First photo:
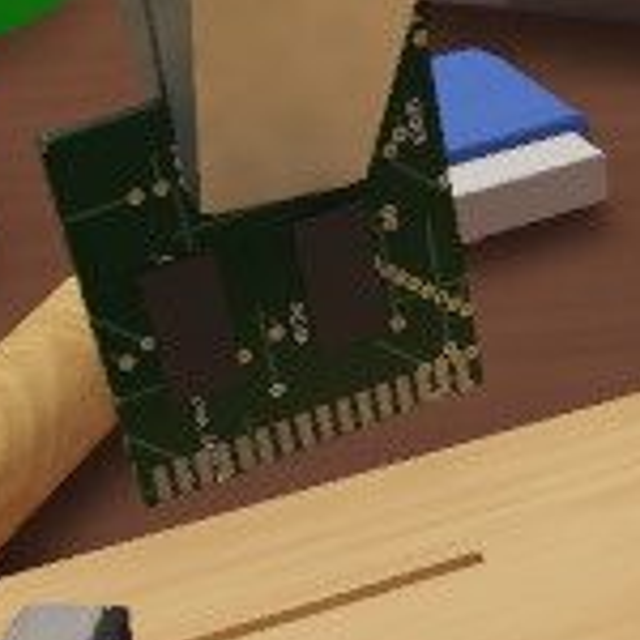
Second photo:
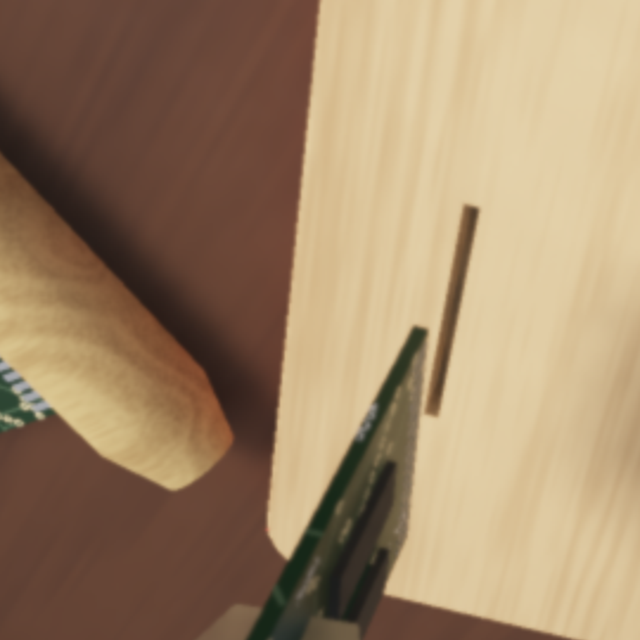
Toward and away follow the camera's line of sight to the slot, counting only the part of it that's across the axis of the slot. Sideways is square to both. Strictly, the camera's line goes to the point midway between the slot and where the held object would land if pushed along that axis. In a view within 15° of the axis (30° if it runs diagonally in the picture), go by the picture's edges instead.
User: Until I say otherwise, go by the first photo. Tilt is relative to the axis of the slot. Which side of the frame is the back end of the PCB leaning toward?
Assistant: Left

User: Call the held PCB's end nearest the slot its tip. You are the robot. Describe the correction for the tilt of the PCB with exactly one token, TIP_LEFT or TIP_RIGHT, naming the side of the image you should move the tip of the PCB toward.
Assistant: TIP_LEFT

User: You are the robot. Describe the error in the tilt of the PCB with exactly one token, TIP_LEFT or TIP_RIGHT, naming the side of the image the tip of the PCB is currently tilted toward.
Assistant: TIP_RIGHT

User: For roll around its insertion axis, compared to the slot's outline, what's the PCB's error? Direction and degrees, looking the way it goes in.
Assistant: Counterclockwise 2°

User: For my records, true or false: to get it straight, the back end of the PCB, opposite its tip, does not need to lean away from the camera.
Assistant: True

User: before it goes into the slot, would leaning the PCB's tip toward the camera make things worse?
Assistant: yes

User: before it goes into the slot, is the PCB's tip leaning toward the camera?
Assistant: yes

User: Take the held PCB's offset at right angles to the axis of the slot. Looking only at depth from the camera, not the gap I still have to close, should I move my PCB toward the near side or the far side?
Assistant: Toward the far side.

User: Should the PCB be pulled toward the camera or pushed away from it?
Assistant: pushed

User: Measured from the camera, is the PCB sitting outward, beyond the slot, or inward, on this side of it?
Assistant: Inward

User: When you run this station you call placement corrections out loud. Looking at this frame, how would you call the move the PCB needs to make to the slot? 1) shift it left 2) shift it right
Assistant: 1
